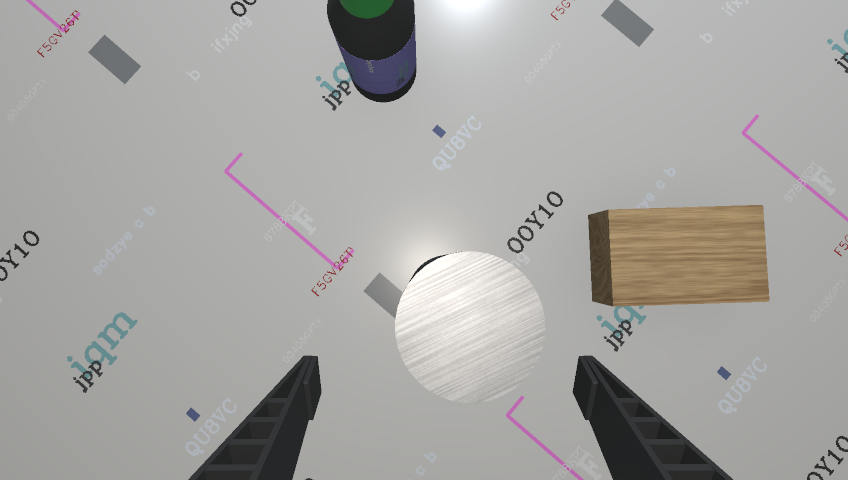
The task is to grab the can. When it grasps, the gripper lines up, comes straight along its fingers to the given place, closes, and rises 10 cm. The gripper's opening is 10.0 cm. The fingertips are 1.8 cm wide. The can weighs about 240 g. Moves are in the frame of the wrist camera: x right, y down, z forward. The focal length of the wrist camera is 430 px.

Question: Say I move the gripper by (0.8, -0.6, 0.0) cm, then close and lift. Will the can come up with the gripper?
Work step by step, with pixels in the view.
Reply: Open fingertips: (340, 357) and (594, 357)
Their height above the table: 11.6 cm
Way in: clear.
The fingers overlap it by 2.1 cm from their tips.
Width at the pads: 5.0 cm
Once gripped, the pads press on it about 20° from head-on.
Weight: about 240 g
Center of mass: (455, 305)
The pads can hold that.
Answer: Yes

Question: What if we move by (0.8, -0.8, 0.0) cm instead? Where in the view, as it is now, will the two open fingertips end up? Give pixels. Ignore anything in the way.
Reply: (341, 353) and (596, 353)

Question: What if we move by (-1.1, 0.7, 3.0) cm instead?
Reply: (311, 368) and (527, 368)
